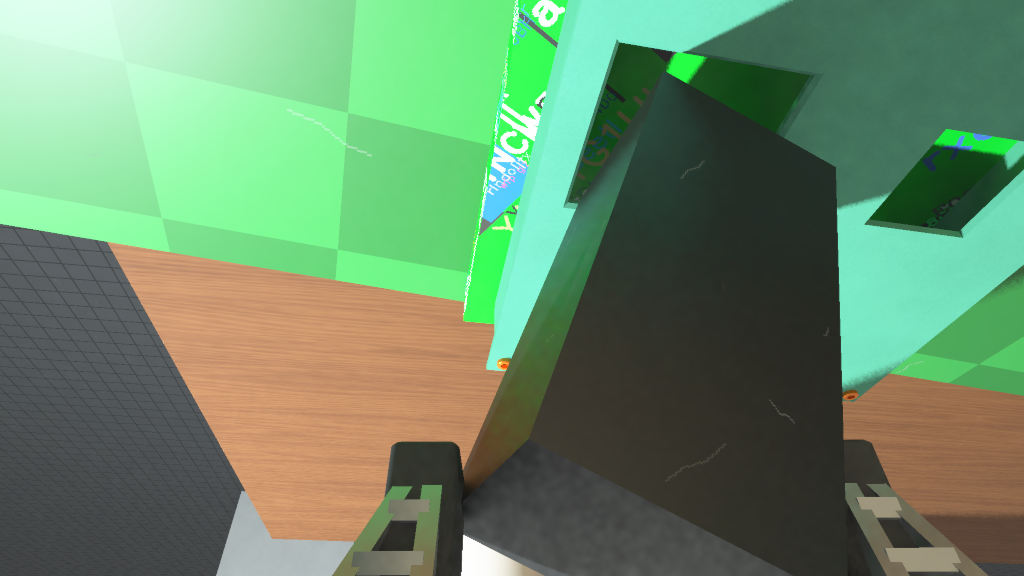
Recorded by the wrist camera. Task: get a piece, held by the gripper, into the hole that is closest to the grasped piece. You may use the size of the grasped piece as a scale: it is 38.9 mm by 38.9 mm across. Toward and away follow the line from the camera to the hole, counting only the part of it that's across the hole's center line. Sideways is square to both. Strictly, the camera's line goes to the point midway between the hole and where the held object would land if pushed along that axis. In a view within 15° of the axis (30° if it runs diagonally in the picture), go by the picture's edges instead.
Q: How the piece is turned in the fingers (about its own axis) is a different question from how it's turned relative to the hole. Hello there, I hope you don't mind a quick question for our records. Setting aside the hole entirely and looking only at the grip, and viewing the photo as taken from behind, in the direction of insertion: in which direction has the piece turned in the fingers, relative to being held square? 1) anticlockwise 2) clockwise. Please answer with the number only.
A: 2

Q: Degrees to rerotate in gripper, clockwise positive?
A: -20.3°

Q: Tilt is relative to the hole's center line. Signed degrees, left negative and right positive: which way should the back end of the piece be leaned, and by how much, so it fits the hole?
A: +17.3°

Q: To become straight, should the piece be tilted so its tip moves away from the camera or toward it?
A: It should be tilted so its tip moves toward the camera.

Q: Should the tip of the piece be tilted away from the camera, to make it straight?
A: No

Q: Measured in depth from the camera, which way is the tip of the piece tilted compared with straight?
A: Away from the camera

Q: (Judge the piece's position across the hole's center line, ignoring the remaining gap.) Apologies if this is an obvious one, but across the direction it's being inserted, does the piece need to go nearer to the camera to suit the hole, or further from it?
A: nearer

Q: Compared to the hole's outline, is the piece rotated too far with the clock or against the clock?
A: with

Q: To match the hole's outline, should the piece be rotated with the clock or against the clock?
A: against

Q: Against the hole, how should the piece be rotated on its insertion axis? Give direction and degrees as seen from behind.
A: Anticlockwise 10.5°
